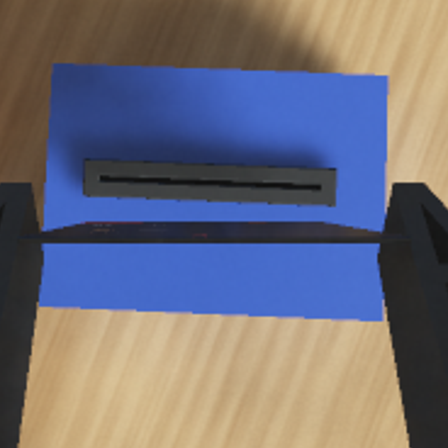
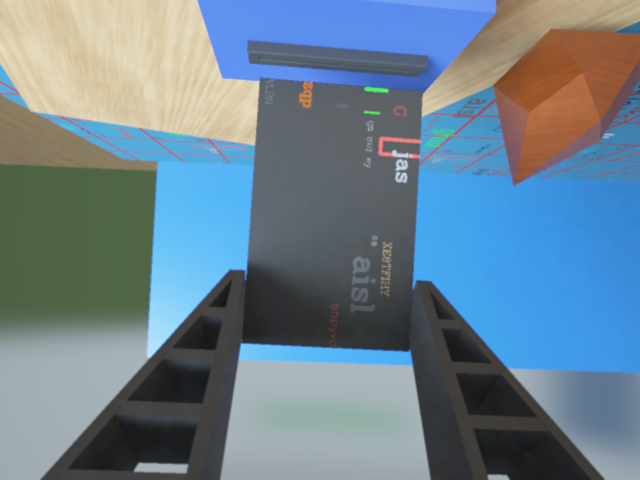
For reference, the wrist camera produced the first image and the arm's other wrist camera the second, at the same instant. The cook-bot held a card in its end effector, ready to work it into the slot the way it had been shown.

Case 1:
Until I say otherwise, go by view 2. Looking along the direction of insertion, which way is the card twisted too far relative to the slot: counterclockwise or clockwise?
counterclockwise
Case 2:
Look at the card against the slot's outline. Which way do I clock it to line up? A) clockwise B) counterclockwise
A
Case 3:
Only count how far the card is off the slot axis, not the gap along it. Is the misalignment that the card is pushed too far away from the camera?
No
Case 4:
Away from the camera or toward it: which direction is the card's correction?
Away from the camera.
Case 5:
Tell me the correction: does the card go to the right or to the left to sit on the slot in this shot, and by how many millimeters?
To the left, 1.9 millimeters
